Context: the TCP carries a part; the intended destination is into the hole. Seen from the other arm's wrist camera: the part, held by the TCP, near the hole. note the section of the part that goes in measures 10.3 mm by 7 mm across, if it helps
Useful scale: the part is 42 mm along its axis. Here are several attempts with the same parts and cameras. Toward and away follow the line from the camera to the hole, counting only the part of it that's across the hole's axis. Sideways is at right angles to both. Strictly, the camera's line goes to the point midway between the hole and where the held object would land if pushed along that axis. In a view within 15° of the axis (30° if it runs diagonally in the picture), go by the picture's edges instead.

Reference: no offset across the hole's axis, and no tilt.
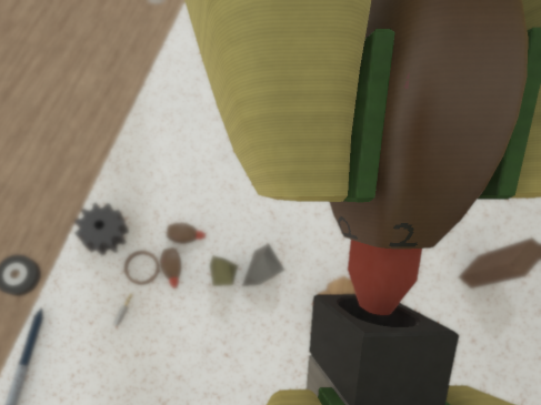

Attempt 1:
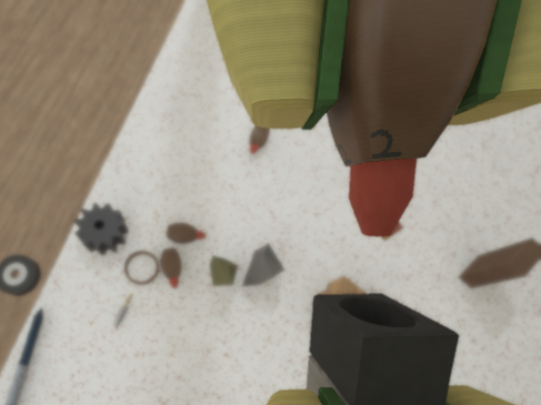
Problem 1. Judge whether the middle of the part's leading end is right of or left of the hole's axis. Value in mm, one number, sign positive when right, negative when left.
-1.1
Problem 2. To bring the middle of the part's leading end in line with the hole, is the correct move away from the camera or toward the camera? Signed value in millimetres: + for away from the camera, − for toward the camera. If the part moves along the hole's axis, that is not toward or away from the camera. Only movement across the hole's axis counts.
-2.1
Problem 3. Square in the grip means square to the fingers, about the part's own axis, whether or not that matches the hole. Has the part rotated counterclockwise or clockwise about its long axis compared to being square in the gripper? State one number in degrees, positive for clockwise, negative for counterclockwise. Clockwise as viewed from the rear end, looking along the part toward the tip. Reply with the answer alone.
0.0
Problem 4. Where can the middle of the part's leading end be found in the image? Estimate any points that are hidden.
(375,234)

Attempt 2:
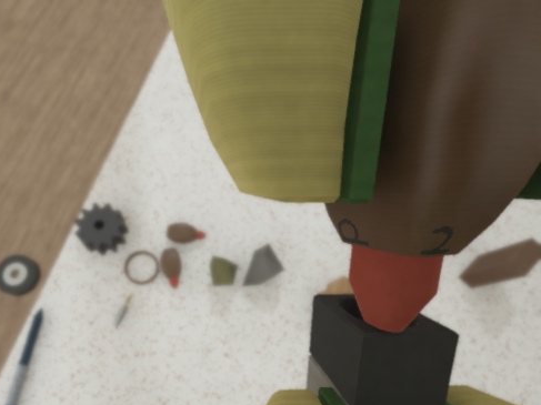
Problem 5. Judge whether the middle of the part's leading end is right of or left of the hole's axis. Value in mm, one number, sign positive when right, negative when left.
1.2
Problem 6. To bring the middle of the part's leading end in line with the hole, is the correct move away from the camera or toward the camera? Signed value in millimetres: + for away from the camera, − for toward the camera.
6.5
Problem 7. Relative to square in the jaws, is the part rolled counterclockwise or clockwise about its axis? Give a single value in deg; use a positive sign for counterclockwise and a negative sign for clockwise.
14.2
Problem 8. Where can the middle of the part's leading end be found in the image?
(383,324)

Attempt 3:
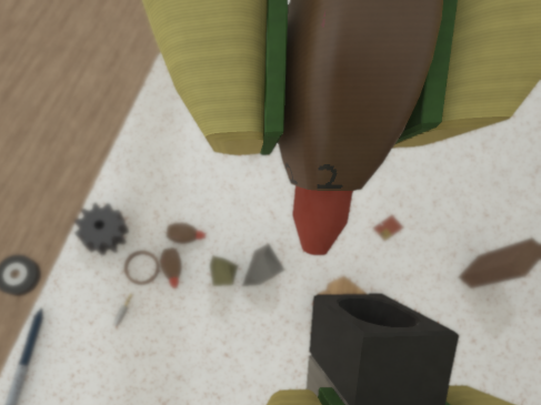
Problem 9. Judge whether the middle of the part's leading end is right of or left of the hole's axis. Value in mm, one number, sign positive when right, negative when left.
-9.3
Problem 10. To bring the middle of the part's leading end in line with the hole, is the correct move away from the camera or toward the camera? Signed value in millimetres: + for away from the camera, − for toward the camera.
-1.6
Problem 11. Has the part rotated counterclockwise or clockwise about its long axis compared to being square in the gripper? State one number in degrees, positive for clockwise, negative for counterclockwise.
-8.5
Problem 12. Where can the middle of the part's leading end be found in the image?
(313,251)
